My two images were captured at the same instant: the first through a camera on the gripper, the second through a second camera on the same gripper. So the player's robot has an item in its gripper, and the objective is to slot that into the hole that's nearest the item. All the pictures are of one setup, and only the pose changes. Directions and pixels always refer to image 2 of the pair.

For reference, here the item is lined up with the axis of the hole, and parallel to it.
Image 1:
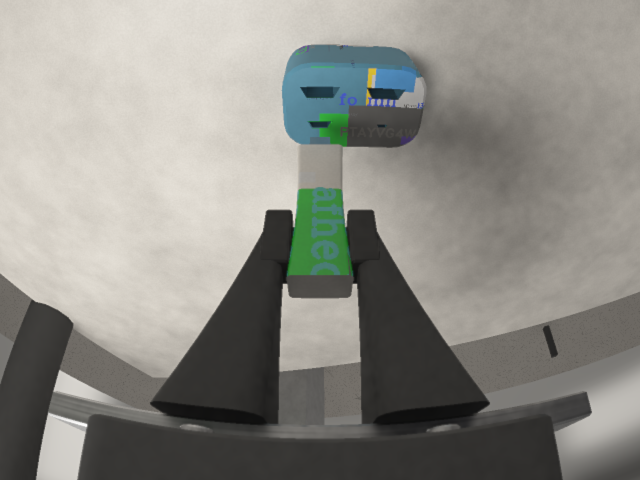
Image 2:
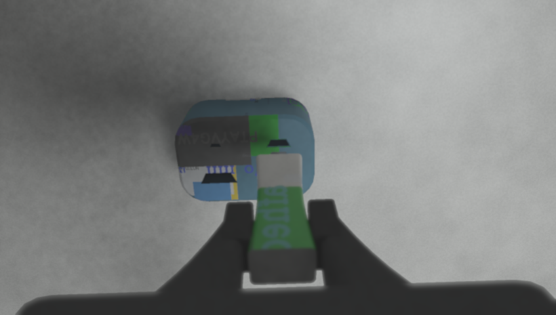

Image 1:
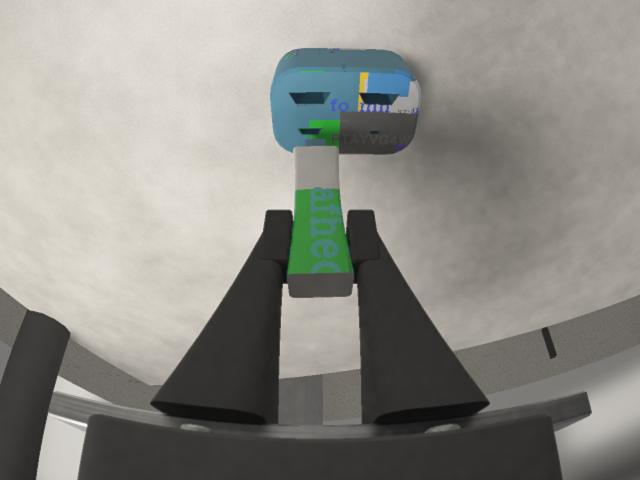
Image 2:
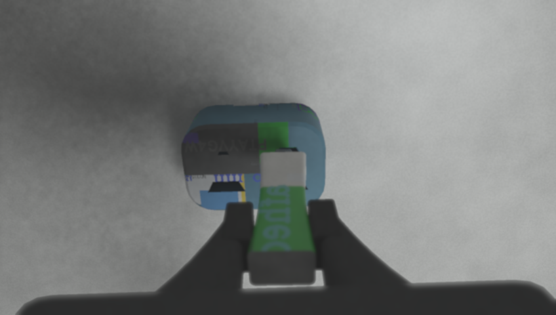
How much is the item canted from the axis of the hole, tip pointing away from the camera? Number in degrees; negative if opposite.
-1
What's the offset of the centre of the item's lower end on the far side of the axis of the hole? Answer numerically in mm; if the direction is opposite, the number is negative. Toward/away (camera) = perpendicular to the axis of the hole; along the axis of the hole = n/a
-1.8
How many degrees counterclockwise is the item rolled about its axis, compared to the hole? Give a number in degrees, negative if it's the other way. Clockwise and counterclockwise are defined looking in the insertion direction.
0
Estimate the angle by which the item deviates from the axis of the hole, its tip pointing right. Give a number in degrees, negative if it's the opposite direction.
1
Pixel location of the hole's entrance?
(288, 151)
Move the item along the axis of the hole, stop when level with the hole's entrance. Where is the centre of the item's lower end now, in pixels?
(283, 147)

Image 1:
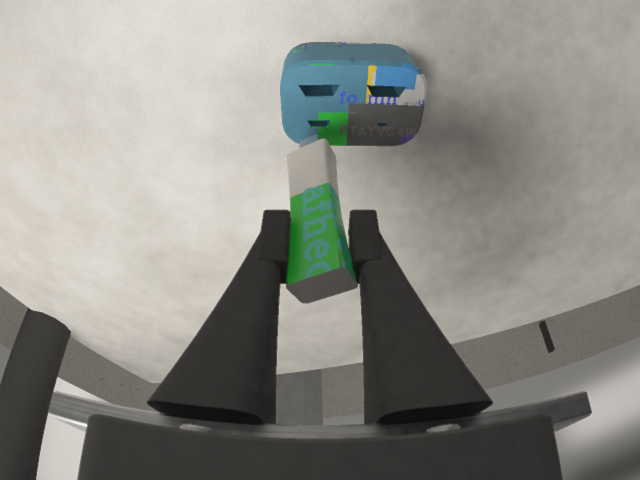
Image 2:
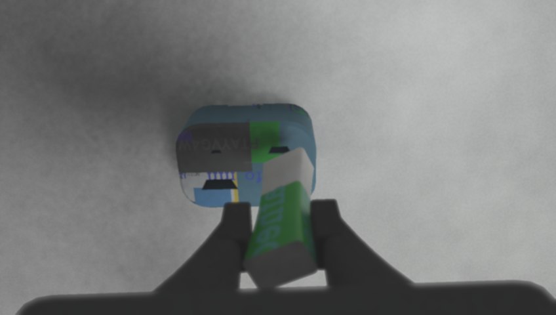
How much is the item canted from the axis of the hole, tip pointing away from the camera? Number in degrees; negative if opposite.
0
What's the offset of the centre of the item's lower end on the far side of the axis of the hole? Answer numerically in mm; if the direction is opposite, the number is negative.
-2.1
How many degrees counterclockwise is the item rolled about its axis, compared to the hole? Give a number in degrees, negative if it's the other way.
25
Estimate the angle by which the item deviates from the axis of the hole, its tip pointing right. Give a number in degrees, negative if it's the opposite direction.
2
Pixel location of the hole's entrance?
(279, 150)
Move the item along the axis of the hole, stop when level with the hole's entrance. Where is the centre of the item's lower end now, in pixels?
(289, 145)

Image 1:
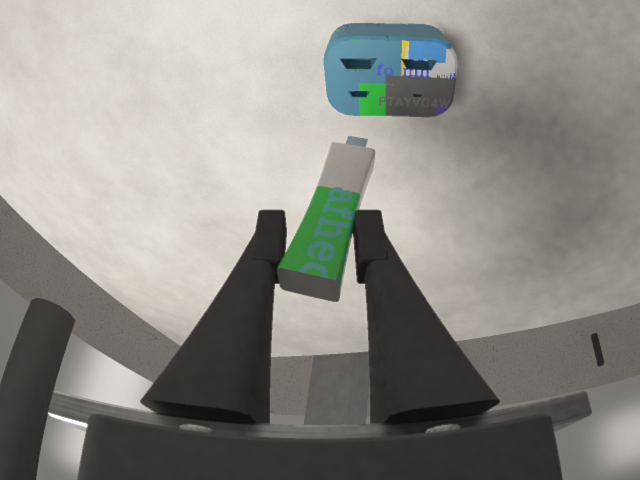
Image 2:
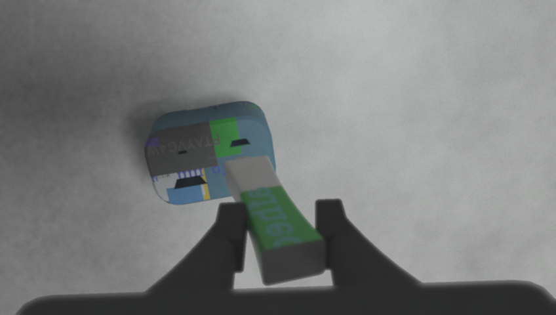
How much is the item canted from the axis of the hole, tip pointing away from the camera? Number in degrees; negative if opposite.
0
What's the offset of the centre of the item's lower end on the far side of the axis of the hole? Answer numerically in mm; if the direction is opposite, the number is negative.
-4.8
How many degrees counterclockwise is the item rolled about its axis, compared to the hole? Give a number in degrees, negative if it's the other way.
-5
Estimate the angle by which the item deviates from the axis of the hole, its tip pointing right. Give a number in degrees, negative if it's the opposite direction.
-8
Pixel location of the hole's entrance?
(239, 142)
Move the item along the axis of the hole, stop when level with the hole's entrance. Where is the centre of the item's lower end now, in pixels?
(237, 132)
